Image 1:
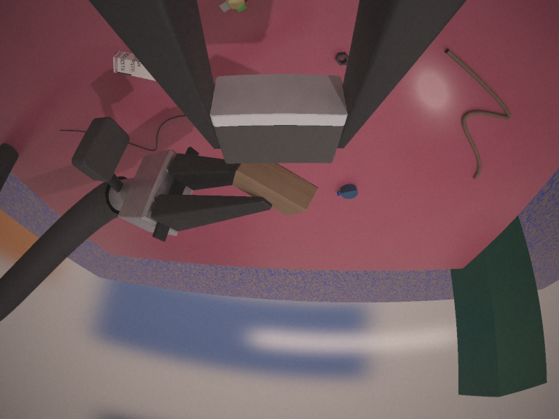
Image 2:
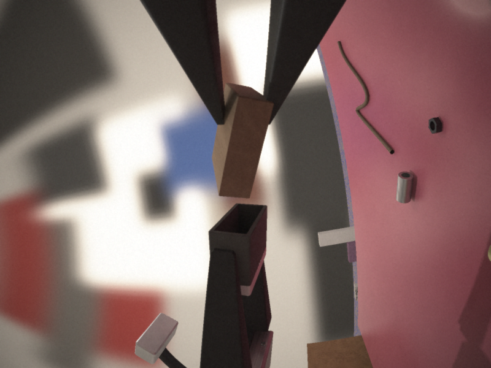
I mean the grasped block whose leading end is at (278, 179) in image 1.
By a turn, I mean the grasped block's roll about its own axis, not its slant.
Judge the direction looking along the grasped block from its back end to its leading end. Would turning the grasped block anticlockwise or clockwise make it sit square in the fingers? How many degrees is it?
11° clockwise
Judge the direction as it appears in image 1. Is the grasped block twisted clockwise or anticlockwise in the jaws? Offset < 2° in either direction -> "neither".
clockwise
